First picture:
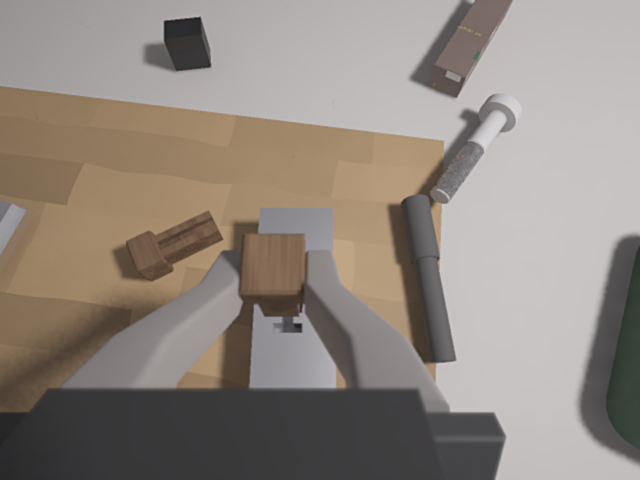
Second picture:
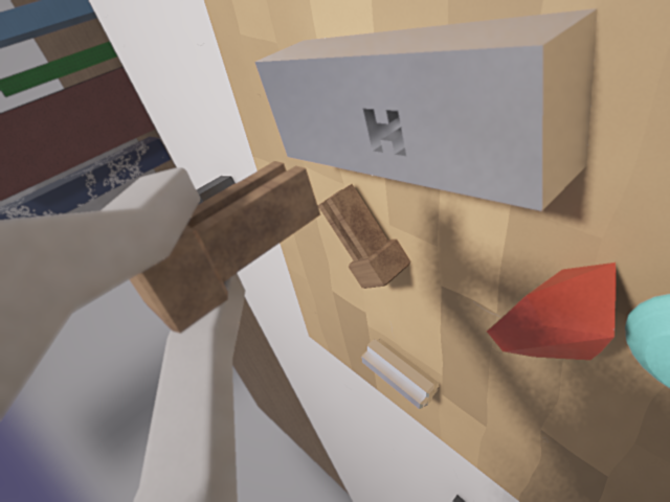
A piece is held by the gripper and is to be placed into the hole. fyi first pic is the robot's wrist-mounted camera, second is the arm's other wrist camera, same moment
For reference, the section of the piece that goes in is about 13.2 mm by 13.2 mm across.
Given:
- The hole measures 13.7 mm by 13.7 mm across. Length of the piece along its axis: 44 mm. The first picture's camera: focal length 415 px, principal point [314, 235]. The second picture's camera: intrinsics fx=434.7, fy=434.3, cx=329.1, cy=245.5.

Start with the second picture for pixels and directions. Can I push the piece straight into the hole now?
Yes. It's lined up and straight, so slide it straight in.
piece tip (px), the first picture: [282, 299]
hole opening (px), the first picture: [287, 318]
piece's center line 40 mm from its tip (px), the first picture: [273, 266]
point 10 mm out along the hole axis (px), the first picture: [286, 313]
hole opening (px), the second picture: [384, 132]
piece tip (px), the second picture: [297, 187]
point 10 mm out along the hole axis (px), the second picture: [361, 147]
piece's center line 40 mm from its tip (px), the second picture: [157, 276]
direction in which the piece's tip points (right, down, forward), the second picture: [0.71, -0.53, 0.45]
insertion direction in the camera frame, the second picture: [0.71, -0.54, 0.45]
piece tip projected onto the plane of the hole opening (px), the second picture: [383, 132]
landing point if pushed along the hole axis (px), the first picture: [287, 317]

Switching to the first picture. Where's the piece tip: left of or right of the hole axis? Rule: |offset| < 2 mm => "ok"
ok
